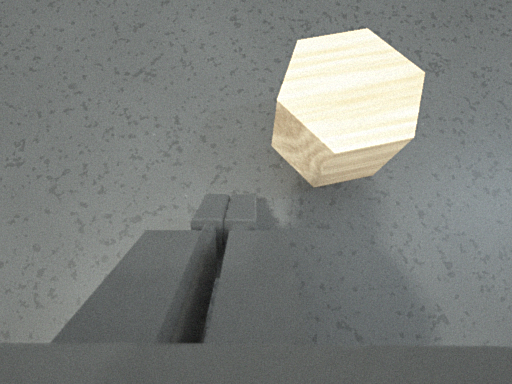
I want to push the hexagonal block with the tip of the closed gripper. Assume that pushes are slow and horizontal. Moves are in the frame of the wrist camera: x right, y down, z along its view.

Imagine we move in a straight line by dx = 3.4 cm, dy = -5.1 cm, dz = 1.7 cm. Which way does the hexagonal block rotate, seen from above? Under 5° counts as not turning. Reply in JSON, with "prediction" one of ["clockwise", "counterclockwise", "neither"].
{"prediction": "clockwise"}
